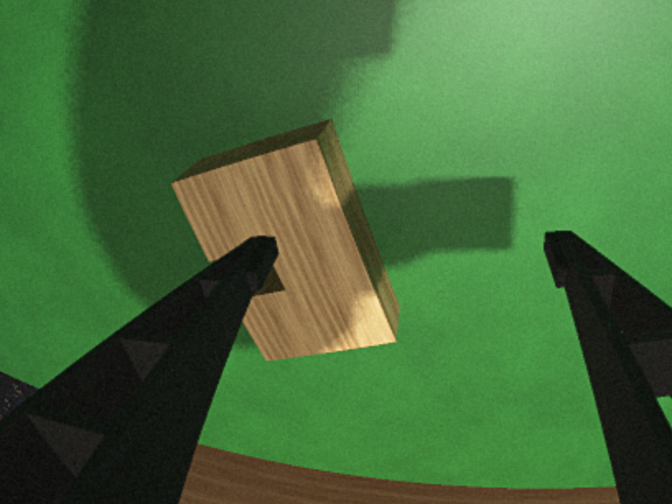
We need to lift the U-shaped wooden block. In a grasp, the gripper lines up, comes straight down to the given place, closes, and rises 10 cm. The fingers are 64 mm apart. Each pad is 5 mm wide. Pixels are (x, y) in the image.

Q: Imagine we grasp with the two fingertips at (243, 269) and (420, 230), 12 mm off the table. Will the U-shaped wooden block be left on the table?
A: No.
